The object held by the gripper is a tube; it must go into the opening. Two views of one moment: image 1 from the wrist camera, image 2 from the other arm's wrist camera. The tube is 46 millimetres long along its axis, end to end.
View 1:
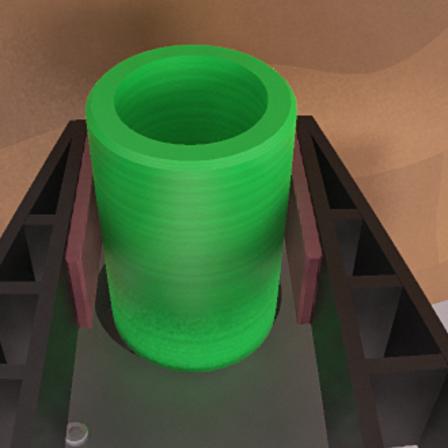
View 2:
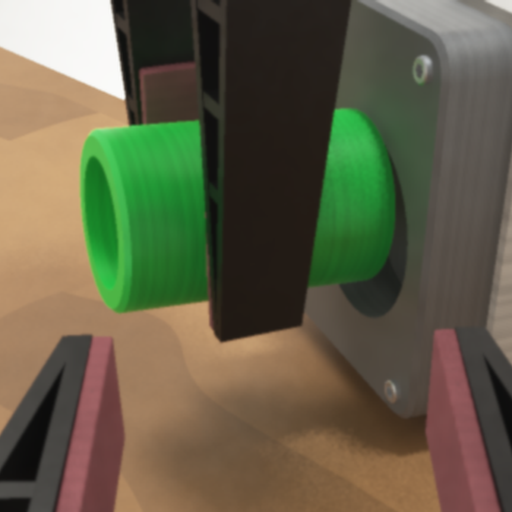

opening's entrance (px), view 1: (187, 290)
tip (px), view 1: (194, 304)
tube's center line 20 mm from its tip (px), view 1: (193, 228)
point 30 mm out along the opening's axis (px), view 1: (184, 164)
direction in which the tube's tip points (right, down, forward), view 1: [0.03, 0.75, 0.66]
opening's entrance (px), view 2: (360, 219)
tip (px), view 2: (355, 195)
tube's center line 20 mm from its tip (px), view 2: (249, 207)
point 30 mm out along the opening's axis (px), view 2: (201, 244)
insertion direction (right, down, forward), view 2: [0.93, -0.20, 0.31]
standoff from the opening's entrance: 0.7 mm
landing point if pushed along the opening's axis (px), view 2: (358, 195)
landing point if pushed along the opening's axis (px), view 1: (194, 306)

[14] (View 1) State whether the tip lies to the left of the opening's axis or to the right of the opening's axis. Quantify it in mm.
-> 1.1 mm right

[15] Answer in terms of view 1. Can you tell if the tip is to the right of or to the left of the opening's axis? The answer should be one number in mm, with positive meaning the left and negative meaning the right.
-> -1.1

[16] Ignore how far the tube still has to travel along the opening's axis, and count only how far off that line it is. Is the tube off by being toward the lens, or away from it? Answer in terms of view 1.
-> Toward the lens, 4.2 mm.

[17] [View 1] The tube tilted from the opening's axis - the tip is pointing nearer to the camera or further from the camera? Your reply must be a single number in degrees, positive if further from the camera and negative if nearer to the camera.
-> 2

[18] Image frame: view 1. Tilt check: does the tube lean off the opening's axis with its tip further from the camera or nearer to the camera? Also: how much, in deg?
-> 2° further
